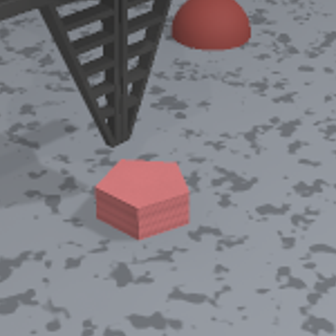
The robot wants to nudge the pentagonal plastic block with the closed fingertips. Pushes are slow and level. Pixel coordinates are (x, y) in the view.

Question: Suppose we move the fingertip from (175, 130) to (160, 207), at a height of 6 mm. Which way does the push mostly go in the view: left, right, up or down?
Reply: down

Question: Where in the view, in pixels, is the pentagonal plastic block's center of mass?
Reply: (144, 197)

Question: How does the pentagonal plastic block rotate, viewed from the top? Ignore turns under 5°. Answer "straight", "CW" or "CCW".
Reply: CW
